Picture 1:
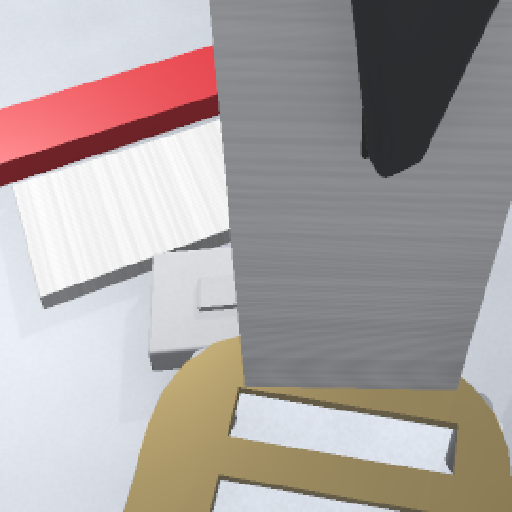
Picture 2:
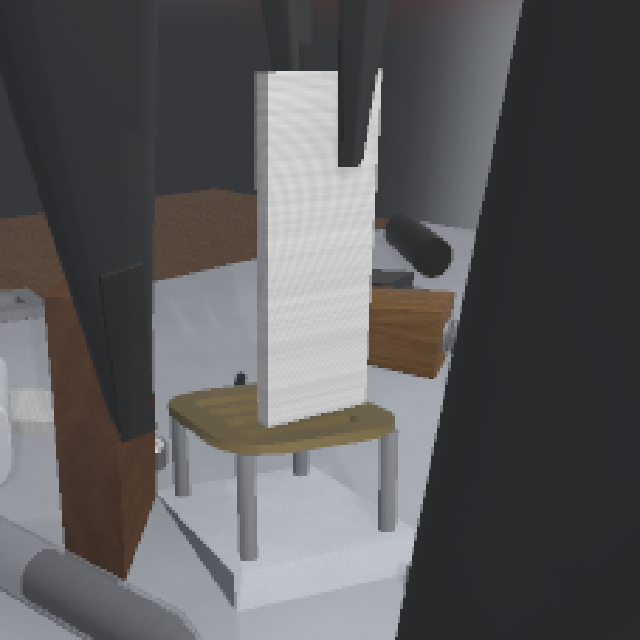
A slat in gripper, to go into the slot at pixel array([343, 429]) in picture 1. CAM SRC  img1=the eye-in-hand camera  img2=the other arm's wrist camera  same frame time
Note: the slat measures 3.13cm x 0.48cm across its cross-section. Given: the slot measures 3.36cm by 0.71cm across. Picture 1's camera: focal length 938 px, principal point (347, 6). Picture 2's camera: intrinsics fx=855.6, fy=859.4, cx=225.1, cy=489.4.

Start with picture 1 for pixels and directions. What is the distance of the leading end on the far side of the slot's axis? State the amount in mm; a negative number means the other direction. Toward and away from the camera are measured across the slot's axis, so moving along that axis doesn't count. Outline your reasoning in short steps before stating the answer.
Picture 1: leading end at (350, 372), slot at (343, 429)
Picture 2: leading end at (312, 413), slot at (301, 425)
Let g be the gap along the axis, d the offset away from picture 1's camera, and s the offset to the right in picture 1
s ≈ 1.0 mm
In picture 1 it looks 7.8 mm out along the axis: 0.27 g + 0.96 d - 0.01 s = 7.8
In picture 2 it looks 3.2 mm out along the axis: 0.96 g - 0.22 d - 0.16 s = 3.2
Solving: g = 5.0 mm, d = 6.7 mm
Answer: 6.7

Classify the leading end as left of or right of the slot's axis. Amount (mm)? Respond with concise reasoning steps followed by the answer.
Leading end at (350, 372), slot at (343, 429)
Gap along the axis ≈ 5.1 mm
Pushed straight in, it lands at (350, 383)
Its miss has a component of 6.9 px right
Scale that way ≈ 6.63 px/mm
Offset = 6.9 / 6.63 = 1.0 mm
Answer: right, 1.0 mm

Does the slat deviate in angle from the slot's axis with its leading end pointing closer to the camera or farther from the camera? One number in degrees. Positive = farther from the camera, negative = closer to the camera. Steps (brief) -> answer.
Leading end at (350, 372)
50 mm back along its center line: (369, 178)
If it were straight, that would be at (353, 215)
The difference has a component of 38.6 px farther from the camera
At about 8.19 px/mm, that's 38.6 / 8.19 = 4.7 mm
Its tail end leans asin(4.7 / 50) = 5° that way, so its leading end points closer to the camera
Answer: -5

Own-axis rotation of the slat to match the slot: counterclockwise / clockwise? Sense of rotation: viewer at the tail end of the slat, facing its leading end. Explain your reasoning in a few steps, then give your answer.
Across its leading end, its midline runs from (245, 370) to (455, 374)
Matched to the slot, that would run from (247, 354) to (455, 390)
So it's rolled about 9° counterclockwise
Answer: clockwise

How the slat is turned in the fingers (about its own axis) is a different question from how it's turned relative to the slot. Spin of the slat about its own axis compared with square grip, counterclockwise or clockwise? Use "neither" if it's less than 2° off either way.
clockwise

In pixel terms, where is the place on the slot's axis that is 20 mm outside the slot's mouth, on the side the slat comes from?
(343, 385)

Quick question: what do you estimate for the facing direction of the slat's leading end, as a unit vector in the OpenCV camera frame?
[-0.04, 0.71, 0.71]

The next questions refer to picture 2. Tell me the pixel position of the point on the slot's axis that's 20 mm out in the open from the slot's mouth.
(300, 352)

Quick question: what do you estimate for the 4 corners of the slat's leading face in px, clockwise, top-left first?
(257, 422), (353, 399), (364, 404), (267, 428)

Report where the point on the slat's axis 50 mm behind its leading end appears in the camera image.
(316, 214)

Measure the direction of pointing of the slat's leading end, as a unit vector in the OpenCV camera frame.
[0.02, 0.90, 0.43]

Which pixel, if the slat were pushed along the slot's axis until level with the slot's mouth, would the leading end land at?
(312, 431)
